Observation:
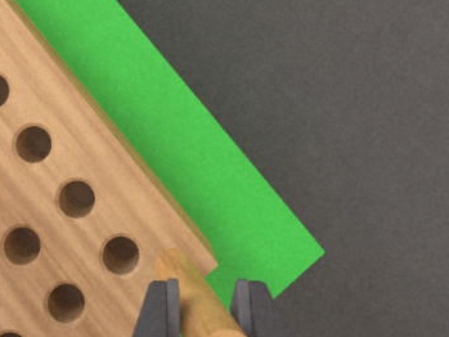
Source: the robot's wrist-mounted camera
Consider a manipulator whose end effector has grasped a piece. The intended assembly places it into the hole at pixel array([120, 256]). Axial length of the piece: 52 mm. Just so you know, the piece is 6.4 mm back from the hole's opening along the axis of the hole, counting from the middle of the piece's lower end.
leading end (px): [173, 268]
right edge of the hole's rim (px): [139, 256]
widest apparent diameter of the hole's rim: 39 px
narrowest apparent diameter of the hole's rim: 37 px
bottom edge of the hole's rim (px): [120, 276]
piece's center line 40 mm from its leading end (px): [209, 331]
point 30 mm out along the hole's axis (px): [112, 303]
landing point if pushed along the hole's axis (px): [171, 259]
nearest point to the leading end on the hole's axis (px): [119, 264]
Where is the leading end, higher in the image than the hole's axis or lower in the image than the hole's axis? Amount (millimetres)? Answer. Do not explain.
lower, 0.6 mm
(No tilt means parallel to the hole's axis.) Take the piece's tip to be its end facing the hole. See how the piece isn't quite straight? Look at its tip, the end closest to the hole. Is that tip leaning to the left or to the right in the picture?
Left
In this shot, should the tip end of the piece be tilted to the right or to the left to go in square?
It should be tilted to the right.
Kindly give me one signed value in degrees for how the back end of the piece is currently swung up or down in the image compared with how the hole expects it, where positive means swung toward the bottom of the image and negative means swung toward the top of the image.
-2°
